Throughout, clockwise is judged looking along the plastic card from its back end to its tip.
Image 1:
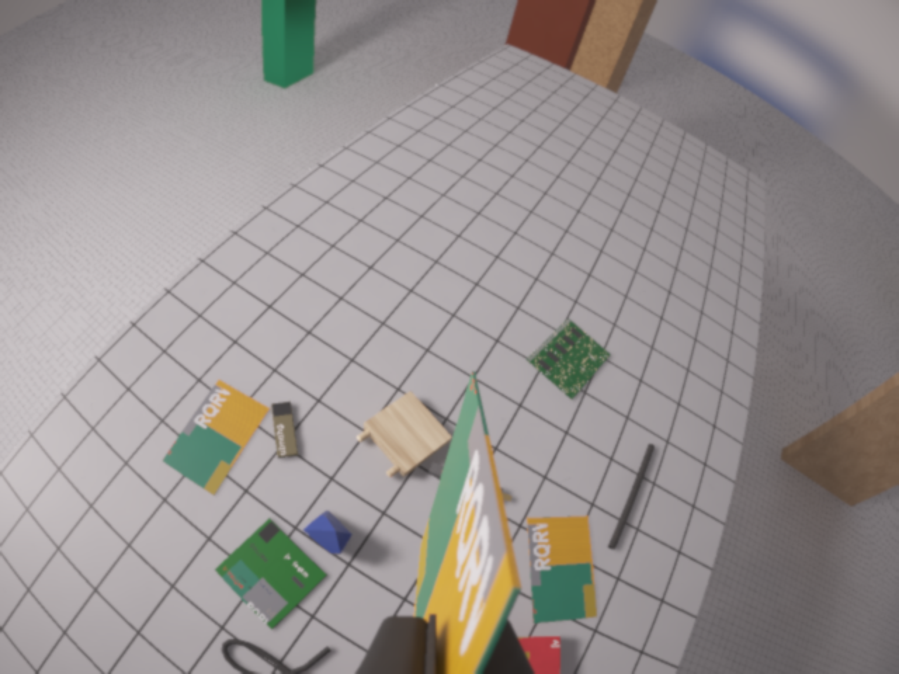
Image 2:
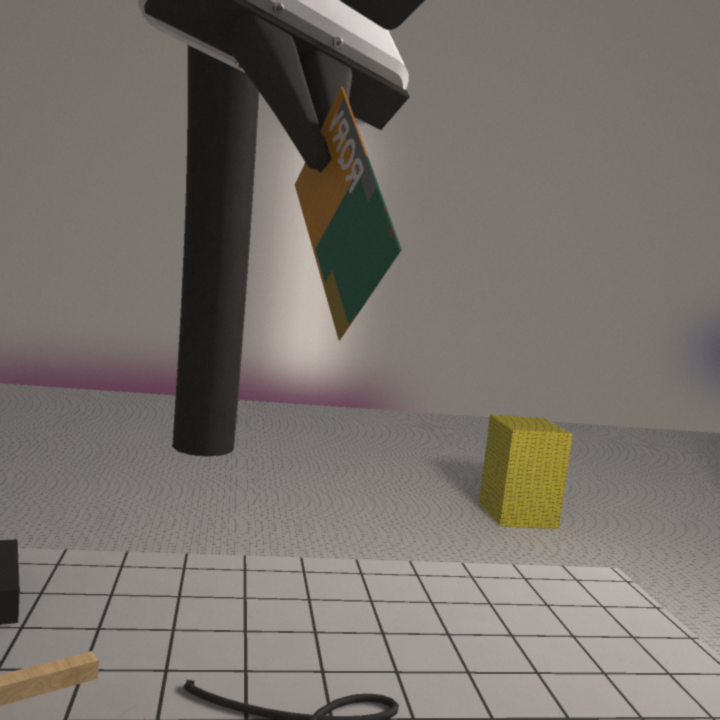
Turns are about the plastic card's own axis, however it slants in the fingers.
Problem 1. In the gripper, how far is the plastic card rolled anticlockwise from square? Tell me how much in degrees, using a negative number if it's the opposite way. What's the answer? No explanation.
-14

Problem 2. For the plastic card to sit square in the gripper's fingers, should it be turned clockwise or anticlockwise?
Anticlockwise
